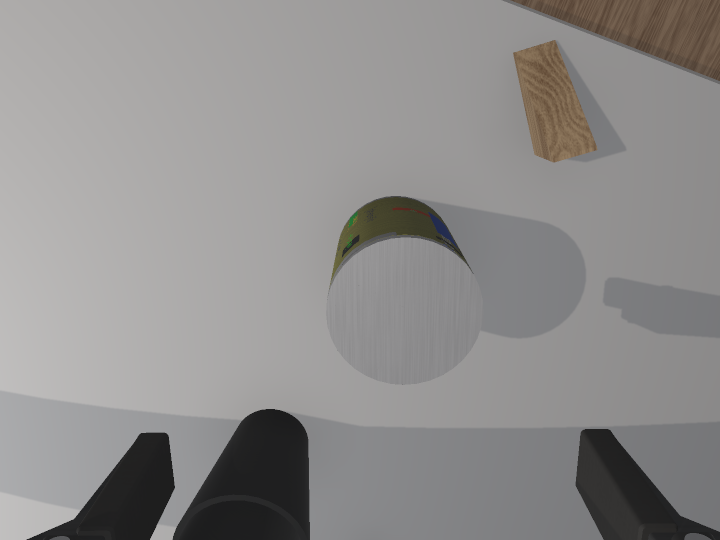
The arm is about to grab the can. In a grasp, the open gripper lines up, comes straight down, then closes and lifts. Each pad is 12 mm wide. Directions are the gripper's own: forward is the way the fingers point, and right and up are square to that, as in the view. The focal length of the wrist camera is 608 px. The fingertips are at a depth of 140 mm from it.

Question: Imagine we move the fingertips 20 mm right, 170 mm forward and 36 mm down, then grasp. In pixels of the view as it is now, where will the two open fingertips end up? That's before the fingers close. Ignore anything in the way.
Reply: (320, 327) and (501, 325)

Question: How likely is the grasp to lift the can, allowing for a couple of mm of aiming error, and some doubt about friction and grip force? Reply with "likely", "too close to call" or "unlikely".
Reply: likely
